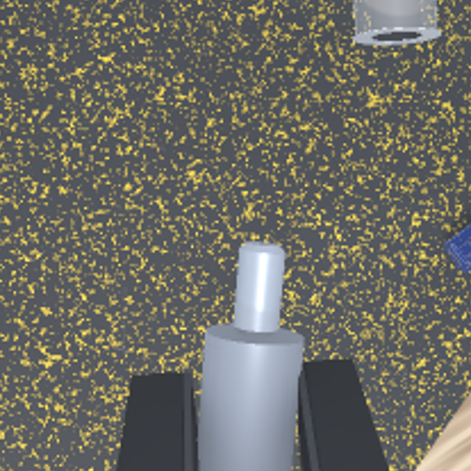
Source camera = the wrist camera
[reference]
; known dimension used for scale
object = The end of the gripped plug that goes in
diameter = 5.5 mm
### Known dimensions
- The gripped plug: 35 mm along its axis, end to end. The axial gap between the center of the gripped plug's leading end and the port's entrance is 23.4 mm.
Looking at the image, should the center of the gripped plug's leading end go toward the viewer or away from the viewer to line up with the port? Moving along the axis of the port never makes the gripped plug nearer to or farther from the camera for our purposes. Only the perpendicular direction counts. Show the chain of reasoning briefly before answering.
Tip at (263, 243), port at (396, 36)
Gap along the axis ≈ 23.4 mm
Pushed straight in, it lands at (247, 40)
Its miss has a component of 3.5 px toward the viewer
Scale that way ≈ 1.59 px/mm
Offset = 3.5 / 1.59 = 2.2 mm
=> Away
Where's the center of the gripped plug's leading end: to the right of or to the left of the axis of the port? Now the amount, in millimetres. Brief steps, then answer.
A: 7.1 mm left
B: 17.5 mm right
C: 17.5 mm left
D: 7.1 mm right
Tip at (263, 243), port at (396, 36)
Gap along the axis ≈ 23.4 mm
Pushed straight in, it lands at (247, 40)
Its miss has a component of 149.5 px to the left
Scale that way ≈ 8.53 px/mm
Offset = 149.5 / 8.53 = 17.5 mm
=> C
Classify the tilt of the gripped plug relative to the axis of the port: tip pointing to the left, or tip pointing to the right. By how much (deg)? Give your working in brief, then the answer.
Tip at (263, 243)
20 mm back along its center line: (249, 404)
If it were straight, that would be at (276, 408)
The difference has a component of 27.8 px to the left
At about 8.18 px/mm, that's 27.8 / 8.18 = 3.4 mm
Its back end leans asin(3.4 / 20) = 10° that way, so its tip points to the right
=> Right, 10°
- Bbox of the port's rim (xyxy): [371, 31, 421, 41]
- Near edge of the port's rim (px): (398, 31)
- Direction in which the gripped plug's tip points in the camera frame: [0.12, -0.97, -0.23]
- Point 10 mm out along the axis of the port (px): (401, 122)
